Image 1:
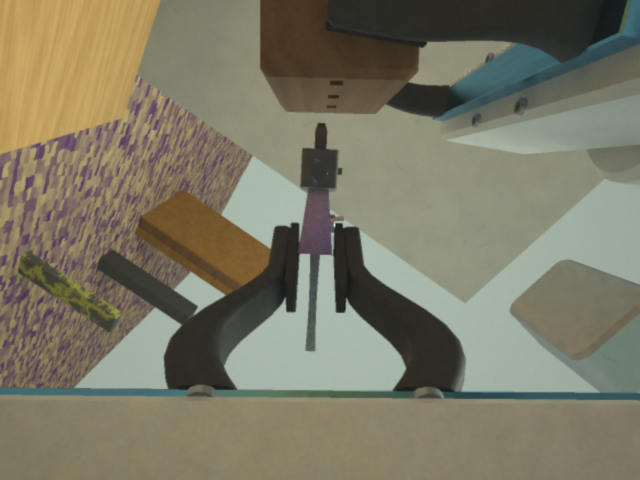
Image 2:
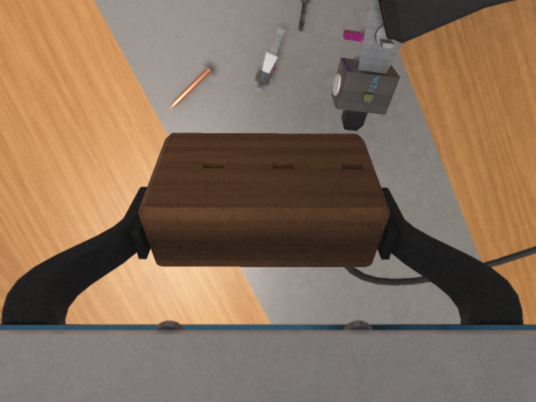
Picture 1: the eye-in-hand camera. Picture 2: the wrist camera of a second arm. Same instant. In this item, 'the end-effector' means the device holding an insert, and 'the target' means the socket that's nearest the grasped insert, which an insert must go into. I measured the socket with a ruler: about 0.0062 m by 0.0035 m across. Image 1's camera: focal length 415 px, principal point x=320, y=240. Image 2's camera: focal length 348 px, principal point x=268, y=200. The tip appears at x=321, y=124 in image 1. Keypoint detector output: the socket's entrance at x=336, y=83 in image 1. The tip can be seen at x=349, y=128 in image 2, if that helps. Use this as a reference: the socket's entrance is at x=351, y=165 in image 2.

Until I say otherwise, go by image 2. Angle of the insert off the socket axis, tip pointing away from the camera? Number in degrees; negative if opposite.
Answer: -3

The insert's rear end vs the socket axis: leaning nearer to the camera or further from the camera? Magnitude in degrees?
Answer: Further, 3°

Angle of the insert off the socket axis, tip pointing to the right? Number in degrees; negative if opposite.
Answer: -6

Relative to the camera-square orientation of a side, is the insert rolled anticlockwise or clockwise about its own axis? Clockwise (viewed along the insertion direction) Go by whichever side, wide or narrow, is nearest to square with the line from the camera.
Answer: Anticlockwise

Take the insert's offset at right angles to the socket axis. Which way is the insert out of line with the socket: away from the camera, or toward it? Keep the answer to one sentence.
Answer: It is out of line away from the camera.

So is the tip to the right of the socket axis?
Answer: No
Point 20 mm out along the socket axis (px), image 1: x=334, y=160
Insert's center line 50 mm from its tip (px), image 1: x=312, y=307
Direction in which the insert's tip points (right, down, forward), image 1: [0.05, -1.00, -0.05]
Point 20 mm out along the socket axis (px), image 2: x=365, y=104
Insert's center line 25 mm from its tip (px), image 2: x=379, y=37
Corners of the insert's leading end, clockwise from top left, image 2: x=343, y=126, x=355, y=127, x=356, y=131, x=344, y=129
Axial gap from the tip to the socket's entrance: 10.4 mm
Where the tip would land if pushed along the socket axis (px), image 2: x=343, y=158
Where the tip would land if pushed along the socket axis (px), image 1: x=322, y=84

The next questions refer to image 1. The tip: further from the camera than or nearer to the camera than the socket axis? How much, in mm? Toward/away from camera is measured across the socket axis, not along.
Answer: Further, 1.6 mm

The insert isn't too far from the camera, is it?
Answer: Yes, it is.
